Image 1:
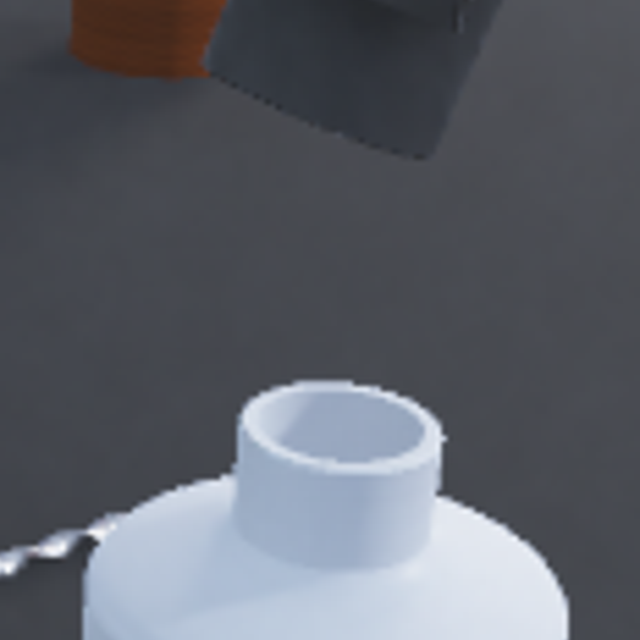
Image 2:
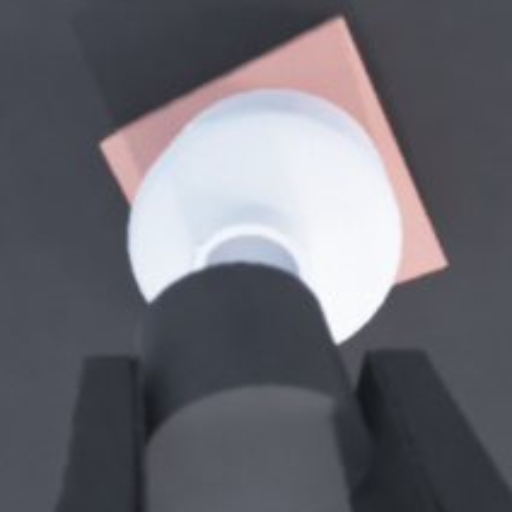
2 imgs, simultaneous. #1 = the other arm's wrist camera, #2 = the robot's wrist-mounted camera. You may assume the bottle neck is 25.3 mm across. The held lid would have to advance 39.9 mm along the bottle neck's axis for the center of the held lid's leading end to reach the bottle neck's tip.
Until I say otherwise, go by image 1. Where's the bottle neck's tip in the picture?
(340, 424)
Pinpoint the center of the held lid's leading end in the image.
(316, 111)
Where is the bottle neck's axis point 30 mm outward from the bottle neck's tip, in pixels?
(363, 197)
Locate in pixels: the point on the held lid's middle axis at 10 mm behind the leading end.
(350, 30)
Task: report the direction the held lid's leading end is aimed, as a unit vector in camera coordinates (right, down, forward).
[-0.36, 0.89, 0.29]
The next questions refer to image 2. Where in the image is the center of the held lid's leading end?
(230, 335)
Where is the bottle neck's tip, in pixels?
(249, 281)
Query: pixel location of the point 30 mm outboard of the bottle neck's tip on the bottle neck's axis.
(235, 344)
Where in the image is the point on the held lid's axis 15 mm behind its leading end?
(244, 406)
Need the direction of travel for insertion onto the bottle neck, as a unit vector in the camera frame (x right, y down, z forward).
[0.30, -0.37, 0.88]
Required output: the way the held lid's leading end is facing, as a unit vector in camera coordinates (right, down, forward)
[0.04, -0.62, 0.78]
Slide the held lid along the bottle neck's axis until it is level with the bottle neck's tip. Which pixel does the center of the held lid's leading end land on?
(249, 252)
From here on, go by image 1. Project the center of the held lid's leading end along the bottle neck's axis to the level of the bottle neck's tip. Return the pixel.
(290, 417)
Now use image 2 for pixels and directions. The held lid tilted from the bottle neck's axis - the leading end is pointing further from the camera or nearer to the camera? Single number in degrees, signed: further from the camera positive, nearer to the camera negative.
-14
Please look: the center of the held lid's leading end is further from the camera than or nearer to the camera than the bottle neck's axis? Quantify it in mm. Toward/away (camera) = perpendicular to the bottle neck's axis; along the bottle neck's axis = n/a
6.2 mm nearer
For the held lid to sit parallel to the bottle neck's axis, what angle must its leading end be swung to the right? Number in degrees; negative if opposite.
16
